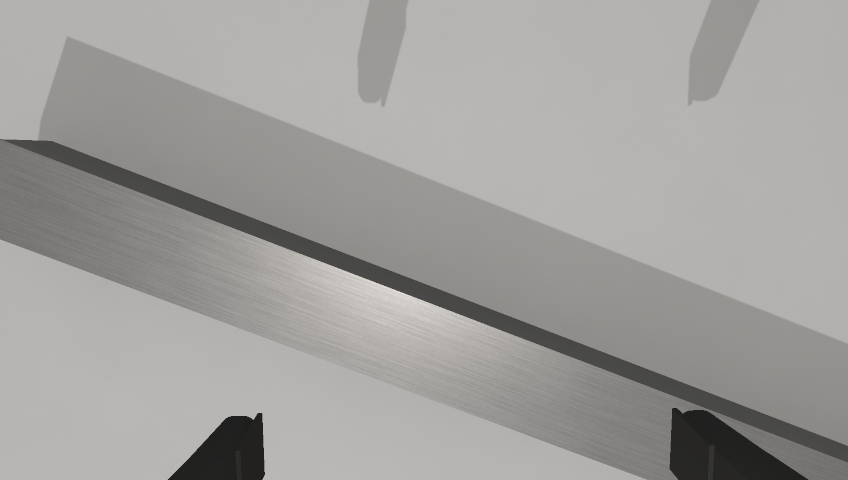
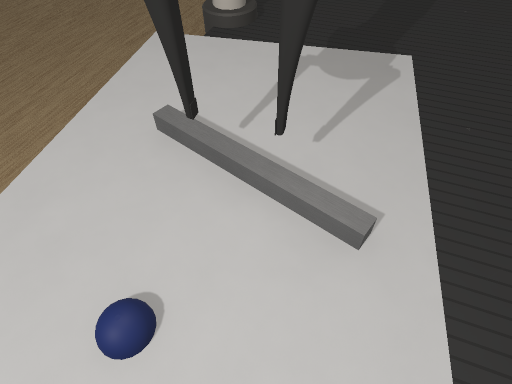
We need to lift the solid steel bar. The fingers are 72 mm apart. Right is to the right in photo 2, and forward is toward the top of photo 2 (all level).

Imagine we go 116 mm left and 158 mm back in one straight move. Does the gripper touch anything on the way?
No.
